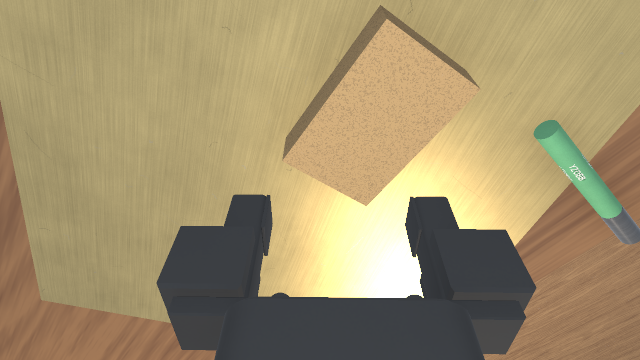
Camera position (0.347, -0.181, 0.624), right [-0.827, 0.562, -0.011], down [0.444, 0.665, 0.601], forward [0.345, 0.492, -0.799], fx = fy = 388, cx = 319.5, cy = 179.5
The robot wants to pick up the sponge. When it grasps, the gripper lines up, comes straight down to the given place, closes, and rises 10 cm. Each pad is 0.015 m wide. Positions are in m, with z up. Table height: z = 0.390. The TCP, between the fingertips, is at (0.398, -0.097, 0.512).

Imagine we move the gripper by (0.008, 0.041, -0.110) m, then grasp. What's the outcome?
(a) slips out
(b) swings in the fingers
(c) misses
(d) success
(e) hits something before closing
e

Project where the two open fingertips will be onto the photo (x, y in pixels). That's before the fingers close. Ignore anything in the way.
(318, 144) and (396, 145)

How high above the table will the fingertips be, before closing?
0.012 m

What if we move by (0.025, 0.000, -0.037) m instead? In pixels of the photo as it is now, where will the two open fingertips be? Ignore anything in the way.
(239, 180) and (347, 181)

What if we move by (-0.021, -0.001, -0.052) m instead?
(317, 116) and (427, 117)

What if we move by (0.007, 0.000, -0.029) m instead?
(265, 174) and (381, 175)
